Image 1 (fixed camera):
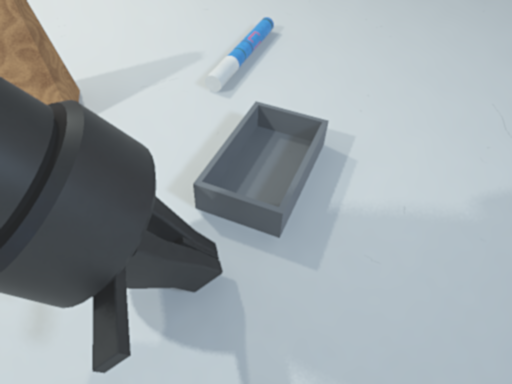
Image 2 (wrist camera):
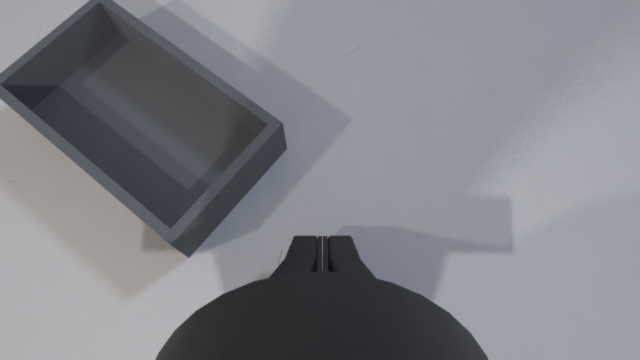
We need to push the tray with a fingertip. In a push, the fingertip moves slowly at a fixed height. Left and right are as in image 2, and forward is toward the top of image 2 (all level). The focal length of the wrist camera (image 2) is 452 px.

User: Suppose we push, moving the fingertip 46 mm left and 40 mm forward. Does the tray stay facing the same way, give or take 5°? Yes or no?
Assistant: Yes

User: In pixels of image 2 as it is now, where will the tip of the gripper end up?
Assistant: (208, 163)

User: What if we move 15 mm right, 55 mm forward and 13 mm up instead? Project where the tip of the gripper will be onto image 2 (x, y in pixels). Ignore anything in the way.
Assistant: (361, 113)

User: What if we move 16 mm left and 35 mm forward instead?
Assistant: (281, 175)
